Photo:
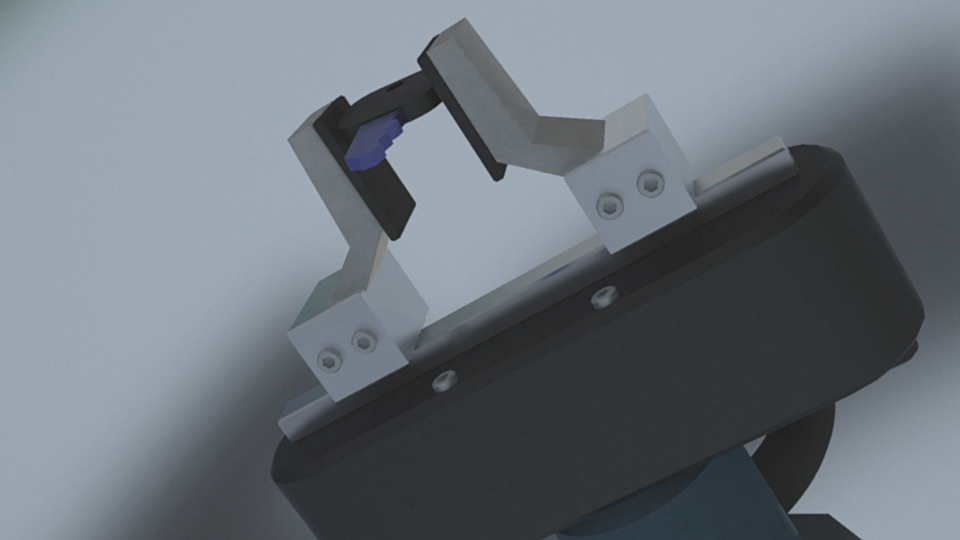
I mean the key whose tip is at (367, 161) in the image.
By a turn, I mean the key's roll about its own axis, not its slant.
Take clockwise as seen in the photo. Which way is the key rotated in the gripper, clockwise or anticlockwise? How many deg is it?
8 deg clockwise
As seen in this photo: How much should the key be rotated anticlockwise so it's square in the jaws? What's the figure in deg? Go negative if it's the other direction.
+8
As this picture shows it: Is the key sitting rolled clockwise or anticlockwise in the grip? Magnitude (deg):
8 deg clockwise
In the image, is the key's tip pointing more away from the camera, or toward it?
toward
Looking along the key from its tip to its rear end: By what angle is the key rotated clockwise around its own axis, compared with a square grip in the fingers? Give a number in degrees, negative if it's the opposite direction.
+8
